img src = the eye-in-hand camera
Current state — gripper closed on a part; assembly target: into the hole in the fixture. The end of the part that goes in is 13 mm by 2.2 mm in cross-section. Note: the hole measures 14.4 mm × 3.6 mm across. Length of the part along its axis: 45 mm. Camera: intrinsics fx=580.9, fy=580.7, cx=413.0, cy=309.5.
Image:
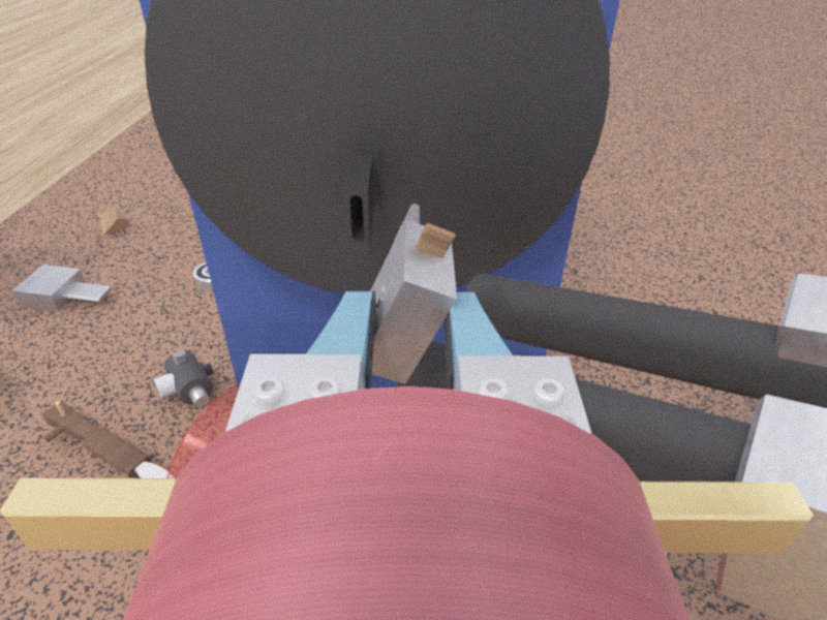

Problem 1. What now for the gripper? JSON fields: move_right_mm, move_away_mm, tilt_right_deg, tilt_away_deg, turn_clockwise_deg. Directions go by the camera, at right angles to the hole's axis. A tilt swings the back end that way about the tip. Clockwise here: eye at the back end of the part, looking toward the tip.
{"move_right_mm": -13.3, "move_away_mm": 4.6, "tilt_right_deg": 0, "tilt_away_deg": 0, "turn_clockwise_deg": -23}

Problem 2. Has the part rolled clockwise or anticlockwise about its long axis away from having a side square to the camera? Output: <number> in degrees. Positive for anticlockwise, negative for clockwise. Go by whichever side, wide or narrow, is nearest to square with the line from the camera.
-22

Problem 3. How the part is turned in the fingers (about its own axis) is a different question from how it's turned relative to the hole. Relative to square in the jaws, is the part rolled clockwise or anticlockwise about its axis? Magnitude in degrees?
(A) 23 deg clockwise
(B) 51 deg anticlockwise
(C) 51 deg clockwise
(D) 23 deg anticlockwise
A

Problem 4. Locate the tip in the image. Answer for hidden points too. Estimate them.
(406, 223)

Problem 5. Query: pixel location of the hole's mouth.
(357, 219)

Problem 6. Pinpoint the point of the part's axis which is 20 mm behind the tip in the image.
(405, 267)

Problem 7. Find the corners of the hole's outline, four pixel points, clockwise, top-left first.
(349, 195), (362, 195), (364, 241), (352, 241)

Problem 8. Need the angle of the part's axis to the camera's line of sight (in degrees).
30

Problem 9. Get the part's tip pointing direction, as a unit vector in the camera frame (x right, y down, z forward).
[0.00, -0.62, 0.78]

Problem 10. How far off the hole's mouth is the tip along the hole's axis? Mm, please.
7.9 mm

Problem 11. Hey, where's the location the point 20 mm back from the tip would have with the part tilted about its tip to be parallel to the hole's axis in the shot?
(405, 267)

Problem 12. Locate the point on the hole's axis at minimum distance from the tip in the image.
(354, 233)

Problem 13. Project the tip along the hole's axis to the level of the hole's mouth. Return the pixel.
(407, 209)
